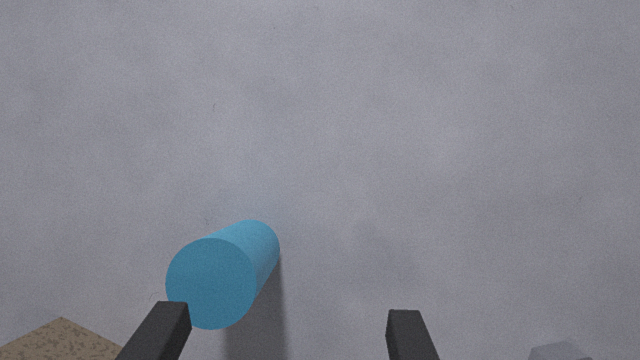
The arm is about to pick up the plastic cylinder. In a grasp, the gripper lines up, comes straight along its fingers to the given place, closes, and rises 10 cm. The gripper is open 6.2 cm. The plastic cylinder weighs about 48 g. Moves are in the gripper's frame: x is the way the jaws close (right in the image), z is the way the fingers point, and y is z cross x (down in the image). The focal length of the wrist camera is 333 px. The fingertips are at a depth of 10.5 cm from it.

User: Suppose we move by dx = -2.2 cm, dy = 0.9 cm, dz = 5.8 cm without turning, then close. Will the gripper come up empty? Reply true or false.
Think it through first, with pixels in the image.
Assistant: Open fingertips: (191, 234) and (319, 238)
Their height above the table: 2.1 cm
Way in: clear.
The fingers overlap it by 4.9 cm from their tips.
Width at the pads: 3.2 cm
Once gripped, the pads press on it head-on.
Weight: about 48 g
Center of mass: (234, 262)
The pads can hold that.
Answer: false
